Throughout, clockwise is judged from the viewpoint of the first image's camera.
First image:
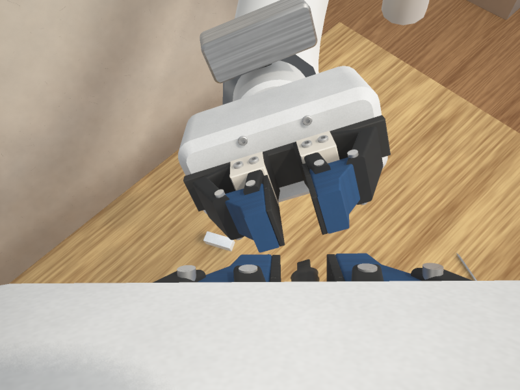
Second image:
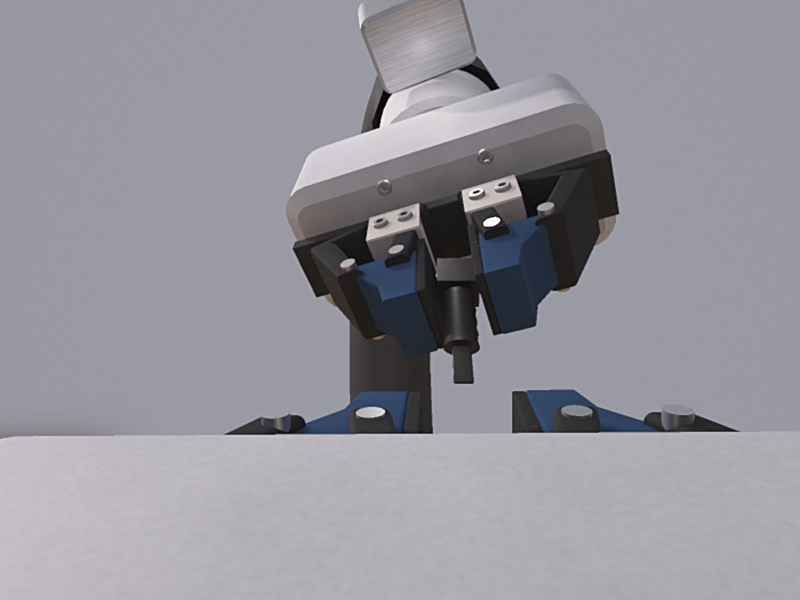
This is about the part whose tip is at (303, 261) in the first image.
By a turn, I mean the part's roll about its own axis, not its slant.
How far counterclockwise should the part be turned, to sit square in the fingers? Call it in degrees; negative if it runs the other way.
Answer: -17

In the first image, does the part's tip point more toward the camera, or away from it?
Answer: away
